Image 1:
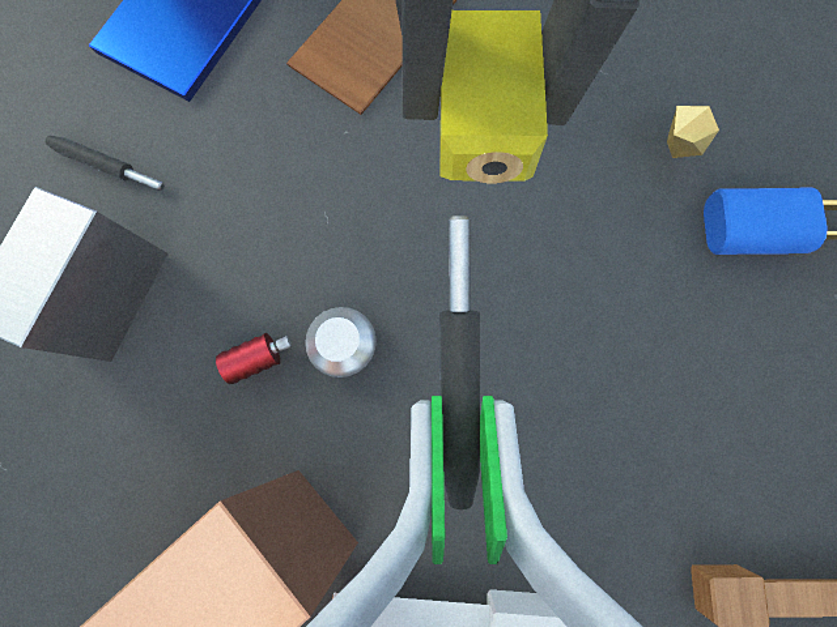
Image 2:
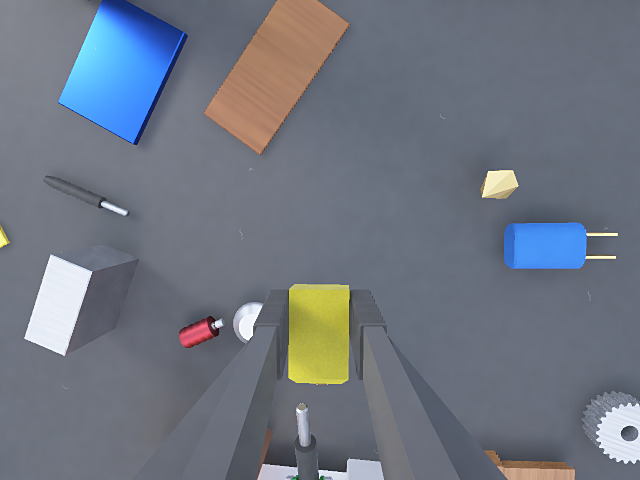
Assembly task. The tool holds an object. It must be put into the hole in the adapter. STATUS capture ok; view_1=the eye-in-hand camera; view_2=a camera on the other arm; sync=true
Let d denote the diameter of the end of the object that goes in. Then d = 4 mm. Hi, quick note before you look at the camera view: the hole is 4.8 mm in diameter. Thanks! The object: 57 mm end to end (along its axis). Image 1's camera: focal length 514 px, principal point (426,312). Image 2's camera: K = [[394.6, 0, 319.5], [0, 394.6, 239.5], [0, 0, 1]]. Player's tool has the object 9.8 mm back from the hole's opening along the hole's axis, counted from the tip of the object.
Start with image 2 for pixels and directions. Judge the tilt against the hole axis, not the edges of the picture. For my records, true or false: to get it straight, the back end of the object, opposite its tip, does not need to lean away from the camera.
True
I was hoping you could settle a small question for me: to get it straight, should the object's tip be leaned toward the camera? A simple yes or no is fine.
No
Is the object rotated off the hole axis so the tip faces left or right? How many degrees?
left, 4°
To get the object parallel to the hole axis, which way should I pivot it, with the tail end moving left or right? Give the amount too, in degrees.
left, 4°
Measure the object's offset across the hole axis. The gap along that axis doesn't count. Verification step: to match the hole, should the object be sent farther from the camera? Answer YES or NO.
NO
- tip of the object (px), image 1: (459,216)
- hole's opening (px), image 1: (494,168)
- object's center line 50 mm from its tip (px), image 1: (460,469)
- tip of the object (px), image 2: (301,406)
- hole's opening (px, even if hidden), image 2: (322,378)
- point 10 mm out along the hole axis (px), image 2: (321,408)
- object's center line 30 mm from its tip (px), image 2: (307,464)
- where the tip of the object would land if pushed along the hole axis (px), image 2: (302,377)
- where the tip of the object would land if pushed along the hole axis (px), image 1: (459,169)
